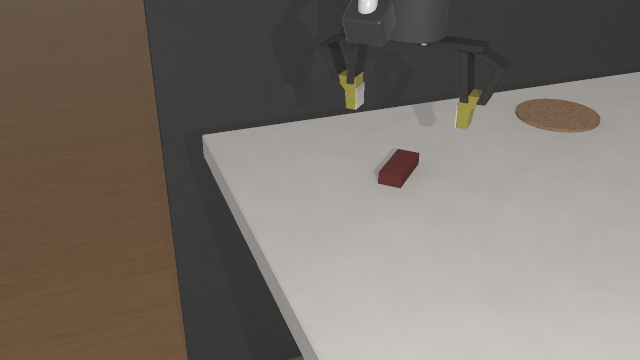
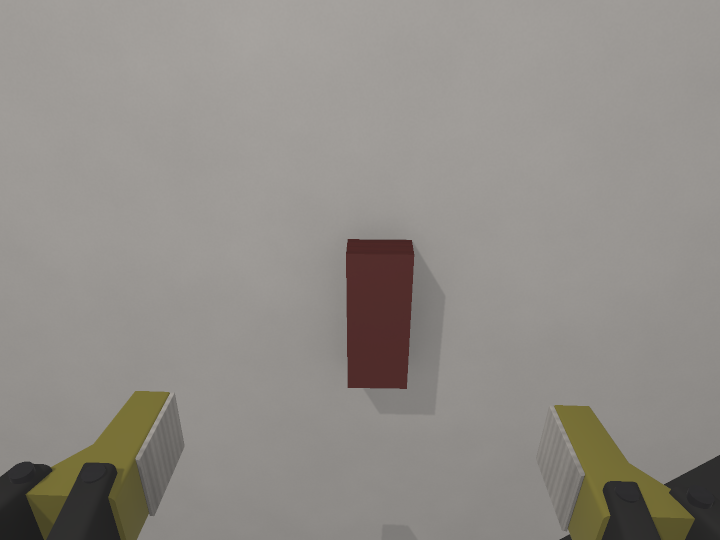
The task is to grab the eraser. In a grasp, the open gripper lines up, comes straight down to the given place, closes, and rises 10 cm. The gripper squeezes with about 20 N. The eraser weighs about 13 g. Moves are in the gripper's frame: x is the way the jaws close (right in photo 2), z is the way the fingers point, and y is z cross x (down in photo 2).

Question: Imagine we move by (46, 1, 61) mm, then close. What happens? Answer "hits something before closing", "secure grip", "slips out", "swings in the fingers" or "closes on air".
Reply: hits something before closing
